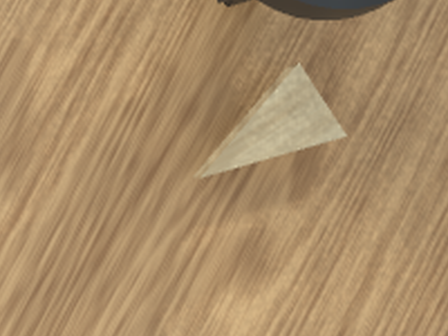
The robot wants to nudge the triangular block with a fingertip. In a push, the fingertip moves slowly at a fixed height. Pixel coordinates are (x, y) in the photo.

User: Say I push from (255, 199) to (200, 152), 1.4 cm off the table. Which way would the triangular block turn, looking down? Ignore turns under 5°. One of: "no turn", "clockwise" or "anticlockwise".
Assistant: clockwise
